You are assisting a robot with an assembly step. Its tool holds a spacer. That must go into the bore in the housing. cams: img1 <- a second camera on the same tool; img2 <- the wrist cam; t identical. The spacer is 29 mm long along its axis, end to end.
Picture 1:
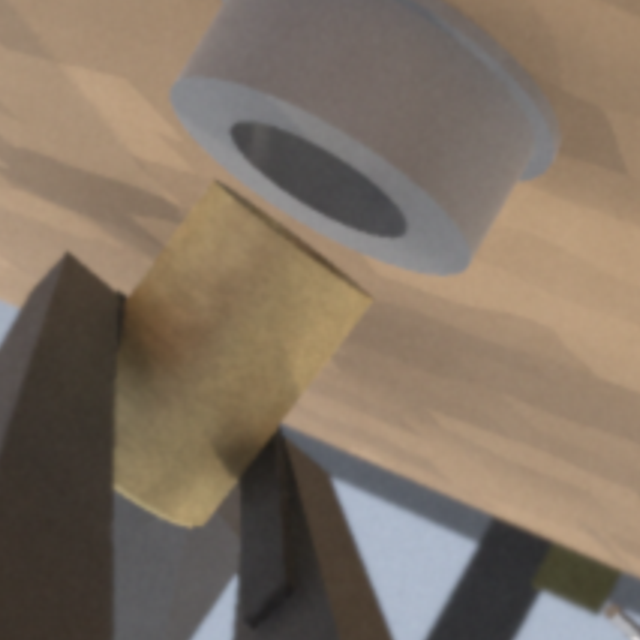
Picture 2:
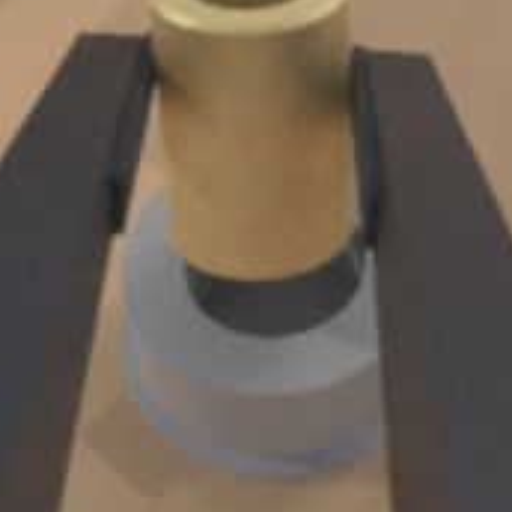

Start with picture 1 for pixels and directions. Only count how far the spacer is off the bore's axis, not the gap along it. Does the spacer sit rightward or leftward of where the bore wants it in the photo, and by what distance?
Rightward, 0.9 mm
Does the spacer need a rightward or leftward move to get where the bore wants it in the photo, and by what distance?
Leftward, 0.9 mm
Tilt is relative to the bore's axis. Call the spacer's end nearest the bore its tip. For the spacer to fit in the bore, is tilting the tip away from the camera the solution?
Yes
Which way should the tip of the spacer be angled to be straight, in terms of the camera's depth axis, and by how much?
Away from the camera, 17°
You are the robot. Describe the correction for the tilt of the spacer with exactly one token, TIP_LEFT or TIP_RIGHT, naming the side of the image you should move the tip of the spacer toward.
TIP_LEFT
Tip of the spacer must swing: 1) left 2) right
1
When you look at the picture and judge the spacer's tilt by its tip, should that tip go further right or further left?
The tip should go further left.
